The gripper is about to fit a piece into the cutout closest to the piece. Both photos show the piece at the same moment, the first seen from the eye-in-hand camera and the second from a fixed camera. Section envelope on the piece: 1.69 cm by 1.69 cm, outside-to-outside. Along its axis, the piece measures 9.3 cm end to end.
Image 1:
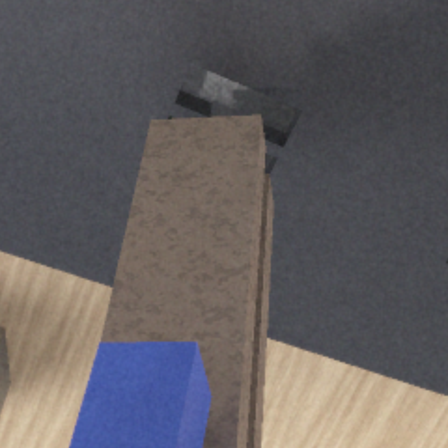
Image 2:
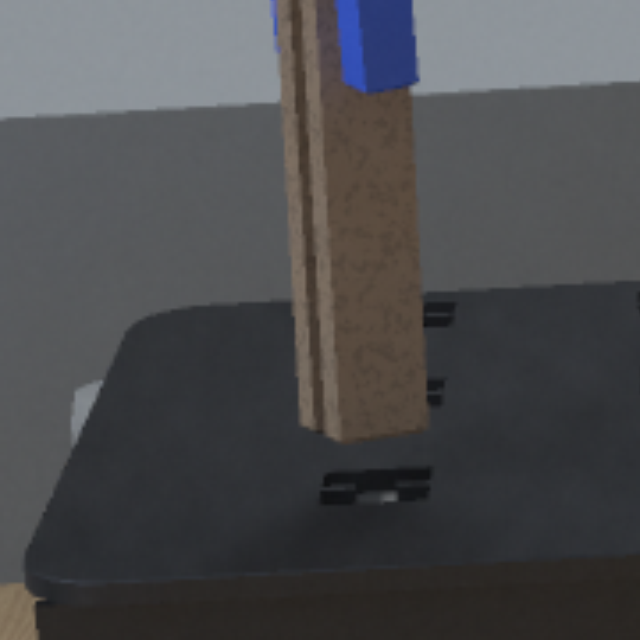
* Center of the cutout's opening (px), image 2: x=375, y=485
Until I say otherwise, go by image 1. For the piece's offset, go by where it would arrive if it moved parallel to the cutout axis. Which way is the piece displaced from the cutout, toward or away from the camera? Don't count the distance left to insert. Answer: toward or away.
toward
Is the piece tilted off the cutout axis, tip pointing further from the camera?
Yes
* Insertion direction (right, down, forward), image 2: [0.06, 0.96, 0.28]
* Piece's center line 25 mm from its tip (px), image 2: x=356, y=290
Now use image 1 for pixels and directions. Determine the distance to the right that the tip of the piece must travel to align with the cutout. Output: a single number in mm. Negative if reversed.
1.1
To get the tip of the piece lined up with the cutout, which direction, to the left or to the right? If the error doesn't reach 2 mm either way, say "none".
none
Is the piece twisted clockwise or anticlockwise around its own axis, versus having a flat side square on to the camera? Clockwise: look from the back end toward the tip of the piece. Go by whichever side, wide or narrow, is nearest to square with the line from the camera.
Anticlockwise
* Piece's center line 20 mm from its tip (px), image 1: x=205, y=233
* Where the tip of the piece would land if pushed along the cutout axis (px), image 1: x=221, y=125
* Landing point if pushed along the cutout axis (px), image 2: x=368, y=485
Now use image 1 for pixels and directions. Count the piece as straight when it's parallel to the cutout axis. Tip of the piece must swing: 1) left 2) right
2
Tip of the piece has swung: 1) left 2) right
1
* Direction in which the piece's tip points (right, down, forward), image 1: [-0.11, -0.67, 0.74]
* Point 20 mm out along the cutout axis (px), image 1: x=213, y=205
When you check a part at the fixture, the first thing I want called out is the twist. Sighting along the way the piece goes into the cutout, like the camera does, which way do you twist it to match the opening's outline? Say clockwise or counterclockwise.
clockwise
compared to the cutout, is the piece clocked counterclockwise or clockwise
counterclockwise
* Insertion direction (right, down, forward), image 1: [-0.06, -0.71, 0.70]
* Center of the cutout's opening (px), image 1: x=227, y=131
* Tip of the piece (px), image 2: x=364, y=431
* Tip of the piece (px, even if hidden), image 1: x=215, y=160
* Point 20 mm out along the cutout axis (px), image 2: x=367, y=376
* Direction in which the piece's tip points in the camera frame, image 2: [0.04, 0.98, 0.21]
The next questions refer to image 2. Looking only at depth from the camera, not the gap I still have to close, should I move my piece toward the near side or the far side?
Toward the near side.
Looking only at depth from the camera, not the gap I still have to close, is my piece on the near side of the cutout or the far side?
It's on the far side.
